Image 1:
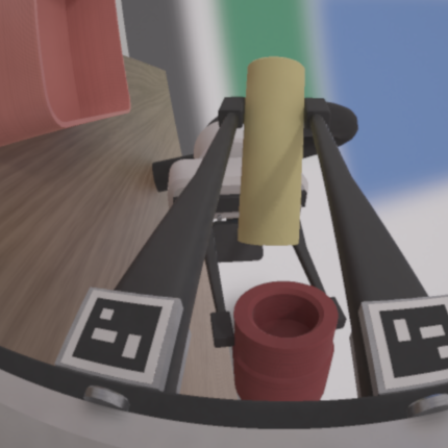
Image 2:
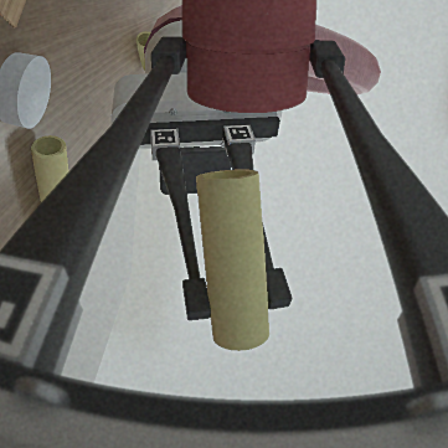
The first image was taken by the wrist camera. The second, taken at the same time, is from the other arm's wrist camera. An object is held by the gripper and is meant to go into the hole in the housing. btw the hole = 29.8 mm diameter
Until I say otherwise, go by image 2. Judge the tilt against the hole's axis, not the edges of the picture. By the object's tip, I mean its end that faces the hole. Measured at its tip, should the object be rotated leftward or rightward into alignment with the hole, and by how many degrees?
Rightward, 6°
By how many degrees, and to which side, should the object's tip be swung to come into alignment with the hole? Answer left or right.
6 degrees, right
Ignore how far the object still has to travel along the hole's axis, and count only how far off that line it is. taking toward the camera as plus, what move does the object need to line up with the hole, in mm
-9.1 mm
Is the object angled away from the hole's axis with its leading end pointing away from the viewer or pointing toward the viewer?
Away
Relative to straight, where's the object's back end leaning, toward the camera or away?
It's leaning toward the camera.
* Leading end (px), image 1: (268, 241)
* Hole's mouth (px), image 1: (285, 310)
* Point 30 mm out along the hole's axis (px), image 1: (289, 254)
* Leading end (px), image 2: (227, 174)
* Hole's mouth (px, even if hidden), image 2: (247, 91)
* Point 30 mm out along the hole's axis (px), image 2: (244, 160)
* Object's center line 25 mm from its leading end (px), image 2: (232, 234)
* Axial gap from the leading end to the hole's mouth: 31.7 mm
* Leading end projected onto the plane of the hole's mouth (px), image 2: (228, 98)
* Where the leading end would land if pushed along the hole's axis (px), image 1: (266, 300)
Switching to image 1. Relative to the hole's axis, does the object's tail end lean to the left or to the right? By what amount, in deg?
0 degrees
